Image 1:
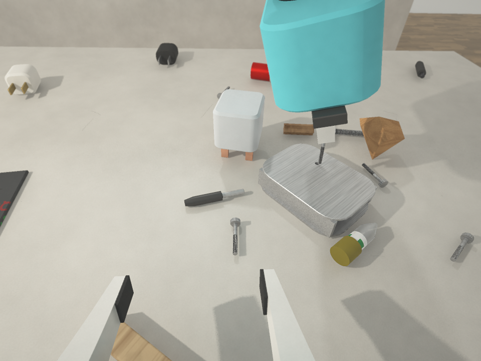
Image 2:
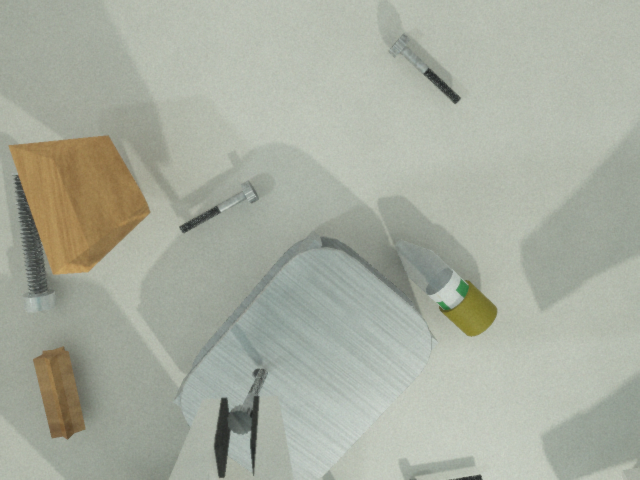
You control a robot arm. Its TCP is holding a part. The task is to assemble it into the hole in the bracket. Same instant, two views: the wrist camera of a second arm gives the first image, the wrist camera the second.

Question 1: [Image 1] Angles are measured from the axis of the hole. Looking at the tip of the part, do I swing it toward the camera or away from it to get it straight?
Away
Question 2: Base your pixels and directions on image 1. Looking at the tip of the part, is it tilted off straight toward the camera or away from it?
Toward
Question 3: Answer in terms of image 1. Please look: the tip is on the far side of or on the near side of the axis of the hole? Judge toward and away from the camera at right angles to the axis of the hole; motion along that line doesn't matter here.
Near side
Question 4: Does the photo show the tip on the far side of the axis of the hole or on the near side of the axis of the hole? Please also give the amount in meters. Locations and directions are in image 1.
Near side, 0.0015 m
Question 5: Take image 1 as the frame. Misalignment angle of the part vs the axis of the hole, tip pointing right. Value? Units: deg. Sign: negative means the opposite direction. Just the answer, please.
3.4
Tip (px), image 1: (319, 163)
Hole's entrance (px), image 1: (317, 163)
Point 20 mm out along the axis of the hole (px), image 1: (322, 142)
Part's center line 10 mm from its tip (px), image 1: (321, 151)
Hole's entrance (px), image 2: (258, 373)
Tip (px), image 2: (263, 372)
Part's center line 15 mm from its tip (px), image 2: (251, 397)
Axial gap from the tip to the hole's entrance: 0.0018 m
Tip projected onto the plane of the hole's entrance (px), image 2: (263, 369)
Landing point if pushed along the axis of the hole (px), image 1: (319, 164)
